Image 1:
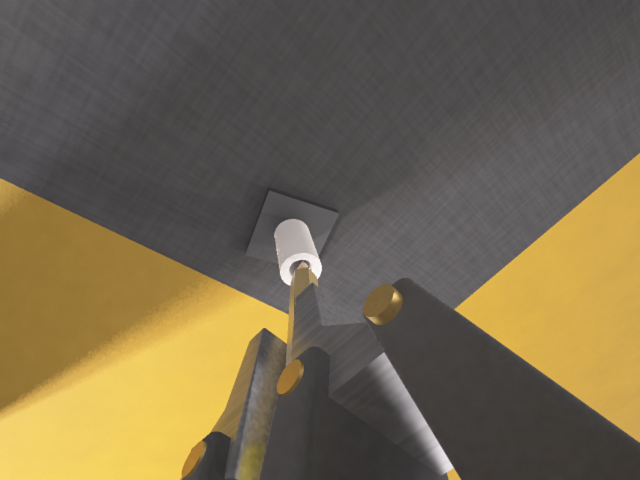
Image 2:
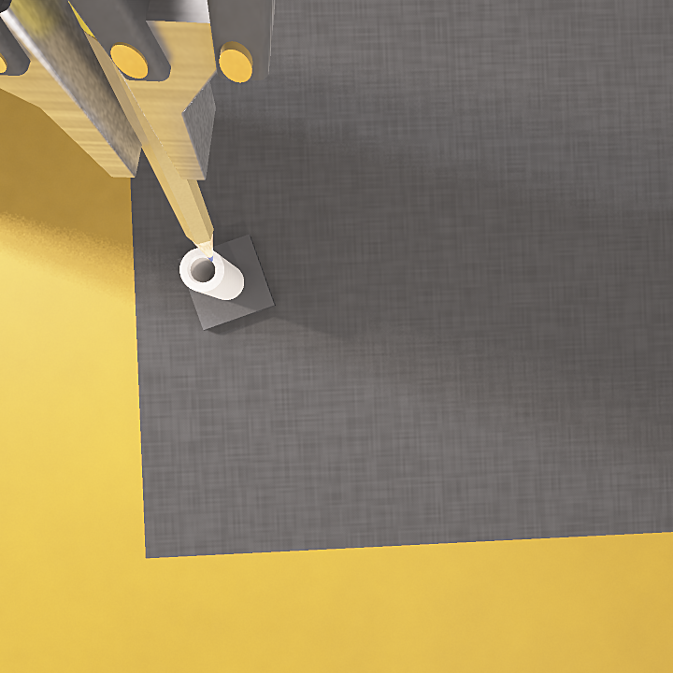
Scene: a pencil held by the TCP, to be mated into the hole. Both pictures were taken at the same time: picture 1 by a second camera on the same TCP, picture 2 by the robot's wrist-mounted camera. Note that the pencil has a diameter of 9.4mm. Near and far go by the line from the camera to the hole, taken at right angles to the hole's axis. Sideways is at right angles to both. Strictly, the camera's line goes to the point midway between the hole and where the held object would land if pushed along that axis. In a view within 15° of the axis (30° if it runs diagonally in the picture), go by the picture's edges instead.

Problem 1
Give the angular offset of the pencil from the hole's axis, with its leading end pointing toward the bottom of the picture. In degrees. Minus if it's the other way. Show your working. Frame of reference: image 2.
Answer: Leading end at (211, 260)
50 mm back along its center line: (170, 162)
If it were straight, that would be at (141, 215)
The difference has a component of 61.2 px toward the top of the picture
At about 3.93 px/mm, that's 61.2 / 3.93 = 15.6 mm
Its rear end leans asin(15.6 / 50) = 18° that way, so its leading end points toward the bottom of the picture
So: 18
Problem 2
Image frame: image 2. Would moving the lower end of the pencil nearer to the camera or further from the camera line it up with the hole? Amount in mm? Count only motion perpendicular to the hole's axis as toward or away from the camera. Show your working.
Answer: Image 2: leading end at (211, 260), hole at (202, 269)
Image 1: leading end at (302, 261), hole at (301, 270)
Let g be the gap along the axis, d the offset away from image 2's camera, and s the offset downward in image 2
s ≈ -5.2 mm
In image 2 it looks -1.6 mm out along the axis: 0.39 g + 0.92 d + 0.04 s = -1.6
In image 1 it looks -3.3 mm out along the axis: 0.61 g + 0.09 d + 0.79 s = -3.3
Solving: g = 1.7 mm, d = -2.2 mm
So: 2.2 mm further
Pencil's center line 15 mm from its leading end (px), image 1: (303, 274)
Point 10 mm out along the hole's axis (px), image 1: (304, 285)
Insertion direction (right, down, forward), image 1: [-0.20, -0.51, 0.84]
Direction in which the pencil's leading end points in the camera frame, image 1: [-0.07, -0.25, 0.97]
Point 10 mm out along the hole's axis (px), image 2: (191, 264)
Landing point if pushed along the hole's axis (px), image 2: (213, 261)
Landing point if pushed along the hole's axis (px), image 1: (302, 259)
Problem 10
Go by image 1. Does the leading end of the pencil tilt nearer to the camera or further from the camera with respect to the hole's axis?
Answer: Further
